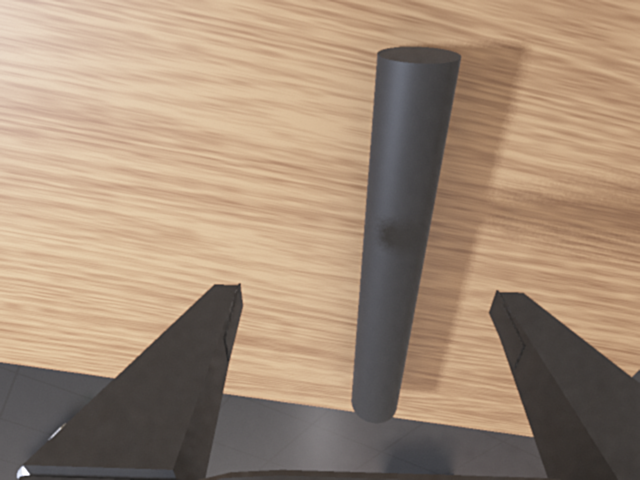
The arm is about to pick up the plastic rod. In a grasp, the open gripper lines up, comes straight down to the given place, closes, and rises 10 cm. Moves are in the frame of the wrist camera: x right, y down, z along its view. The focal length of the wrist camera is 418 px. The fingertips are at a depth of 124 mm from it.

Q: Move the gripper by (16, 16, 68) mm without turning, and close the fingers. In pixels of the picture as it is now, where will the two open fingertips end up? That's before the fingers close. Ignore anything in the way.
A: (304, 309) and (465, 314)

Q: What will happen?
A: It's held firmly, and lifts cleanly.

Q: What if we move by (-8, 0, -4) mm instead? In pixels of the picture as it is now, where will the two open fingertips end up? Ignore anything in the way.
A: (213, 296) and (470, 303)

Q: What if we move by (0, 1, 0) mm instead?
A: (240, 296) and (490, 303)

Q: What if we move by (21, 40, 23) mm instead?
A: (314, 398) and (525, 404)

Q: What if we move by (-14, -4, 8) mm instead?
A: (201, 279) and (436, 285)

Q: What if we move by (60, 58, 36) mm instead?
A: (417, 434) and (611, 440)

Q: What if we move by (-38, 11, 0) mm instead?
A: (114, 331) and (363, 338)

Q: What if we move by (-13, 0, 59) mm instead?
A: (237, 277) and (406, 281)

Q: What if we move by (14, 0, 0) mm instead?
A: (290, 294) and (540, 301)
